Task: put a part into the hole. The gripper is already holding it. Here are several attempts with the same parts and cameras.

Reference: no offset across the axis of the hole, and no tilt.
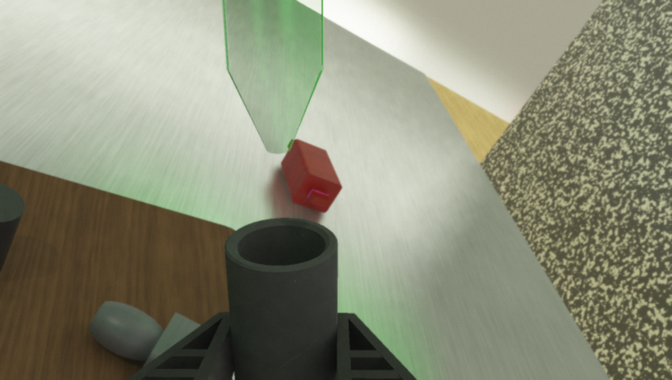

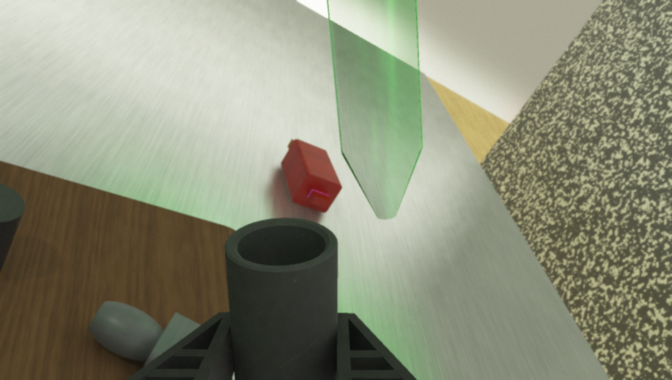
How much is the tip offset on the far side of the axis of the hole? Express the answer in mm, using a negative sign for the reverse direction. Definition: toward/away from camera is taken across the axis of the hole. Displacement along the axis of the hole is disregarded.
10.6
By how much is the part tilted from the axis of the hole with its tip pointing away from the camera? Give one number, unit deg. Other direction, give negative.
-1.6
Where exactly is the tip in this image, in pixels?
(386, 215)
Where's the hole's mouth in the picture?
(281, 241)
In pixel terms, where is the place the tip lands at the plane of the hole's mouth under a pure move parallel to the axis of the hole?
(386, 217)
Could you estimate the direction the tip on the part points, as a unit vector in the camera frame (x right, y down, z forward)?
[0.09, 0.93, 0.36]

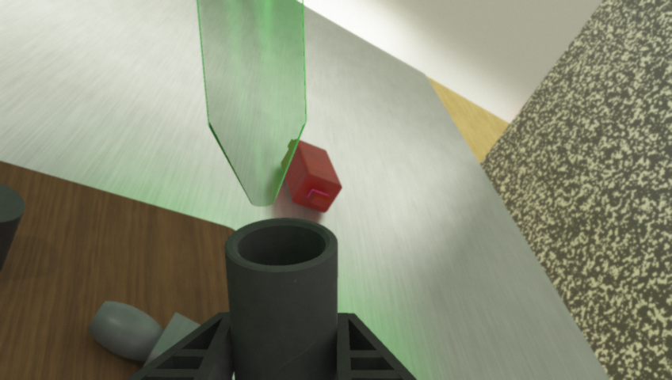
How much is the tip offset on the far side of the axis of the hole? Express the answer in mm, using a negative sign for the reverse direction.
-4.9
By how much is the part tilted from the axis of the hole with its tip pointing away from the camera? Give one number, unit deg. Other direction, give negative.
-0.7
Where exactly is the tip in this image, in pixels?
(262, 202)
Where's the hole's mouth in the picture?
(281, 241)
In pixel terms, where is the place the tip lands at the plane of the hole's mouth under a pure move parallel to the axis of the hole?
(265, 255)
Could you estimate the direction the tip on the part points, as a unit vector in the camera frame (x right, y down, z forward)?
[0.01, 0.93, 0.38]

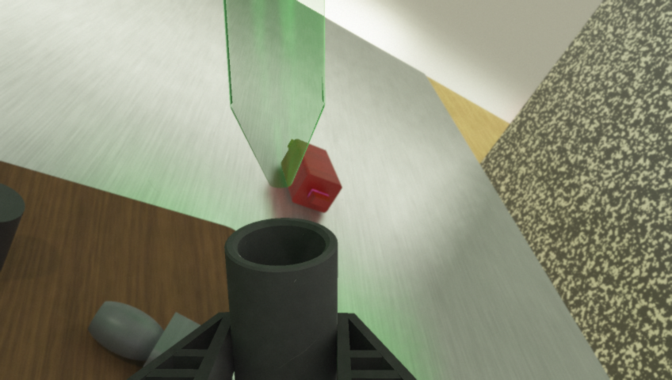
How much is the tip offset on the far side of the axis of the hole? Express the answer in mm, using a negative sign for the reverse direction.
-0.1
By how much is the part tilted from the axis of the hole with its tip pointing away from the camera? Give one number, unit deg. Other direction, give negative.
0.0
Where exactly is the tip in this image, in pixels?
(280, 183)
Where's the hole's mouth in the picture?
(281, 241)
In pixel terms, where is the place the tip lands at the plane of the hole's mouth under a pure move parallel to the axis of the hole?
(282, 241)
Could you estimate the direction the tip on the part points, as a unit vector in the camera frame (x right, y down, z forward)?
[-0.01, 0.92, 0.39]

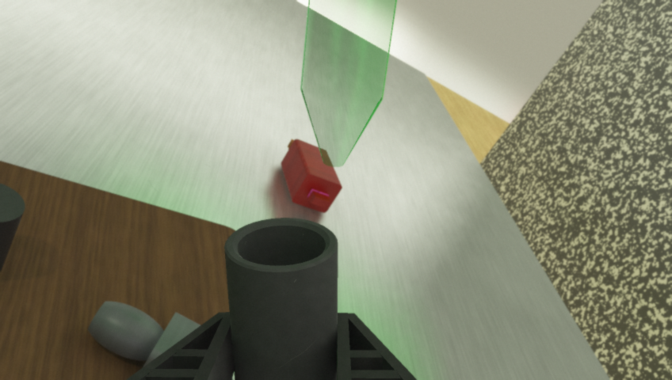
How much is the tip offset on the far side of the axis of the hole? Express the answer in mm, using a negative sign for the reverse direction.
12.3
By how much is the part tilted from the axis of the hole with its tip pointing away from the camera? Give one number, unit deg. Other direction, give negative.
-1.7
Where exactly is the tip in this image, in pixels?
(333, 163)
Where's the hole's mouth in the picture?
(281, 241)
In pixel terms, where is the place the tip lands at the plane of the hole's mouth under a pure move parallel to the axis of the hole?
(333, 212)
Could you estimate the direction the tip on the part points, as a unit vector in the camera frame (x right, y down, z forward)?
[-0.11, 0.93, 0.35]

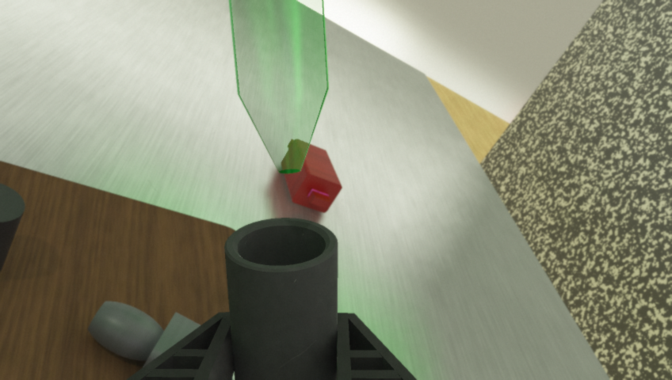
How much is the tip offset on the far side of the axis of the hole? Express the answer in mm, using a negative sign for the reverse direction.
1.6
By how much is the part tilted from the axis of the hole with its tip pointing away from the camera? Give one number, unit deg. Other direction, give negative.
-9.6
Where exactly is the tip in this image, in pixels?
(289, 171)
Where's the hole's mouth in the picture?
(281, 241)
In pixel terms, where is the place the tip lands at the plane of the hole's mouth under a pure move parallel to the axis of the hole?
(291, 236)
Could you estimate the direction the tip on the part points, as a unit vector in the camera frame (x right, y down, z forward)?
[0.06, 0.97, 0.23]

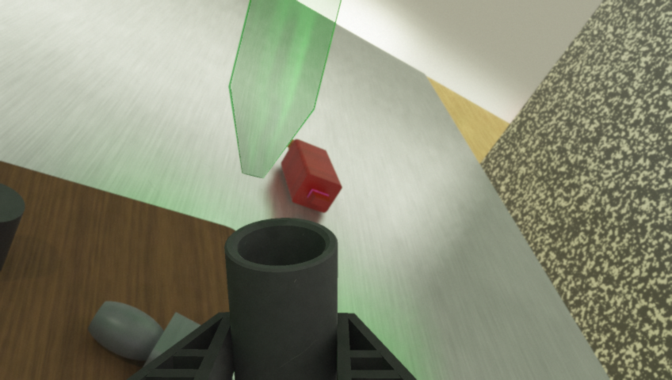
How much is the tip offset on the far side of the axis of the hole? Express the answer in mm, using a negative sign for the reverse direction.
2.3
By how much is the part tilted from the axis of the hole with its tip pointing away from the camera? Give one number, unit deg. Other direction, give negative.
-19.5
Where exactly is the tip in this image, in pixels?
(252, 175)
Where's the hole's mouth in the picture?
(281, 241)
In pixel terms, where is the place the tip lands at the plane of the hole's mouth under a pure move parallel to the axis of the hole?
(256, 236)
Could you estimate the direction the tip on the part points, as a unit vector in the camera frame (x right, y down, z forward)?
[-0.24, 0.97, 0.02]

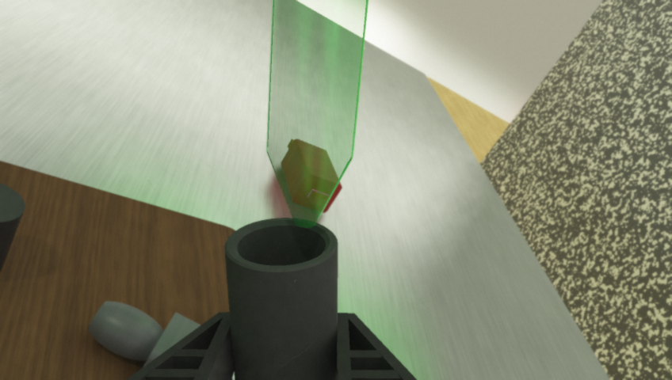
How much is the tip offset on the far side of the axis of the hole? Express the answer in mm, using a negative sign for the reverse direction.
3.7
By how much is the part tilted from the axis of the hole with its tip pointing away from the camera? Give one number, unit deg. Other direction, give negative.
-1.1
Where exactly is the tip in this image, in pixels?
(305, 223)
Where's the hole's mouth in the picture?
(281, 241)
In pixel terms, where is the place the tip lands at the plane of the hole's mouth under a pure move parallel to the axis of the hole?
(305, 231)
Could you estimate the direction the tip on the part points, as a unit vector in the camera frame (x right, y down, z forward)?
[-0.08, 0.93, 0.36]
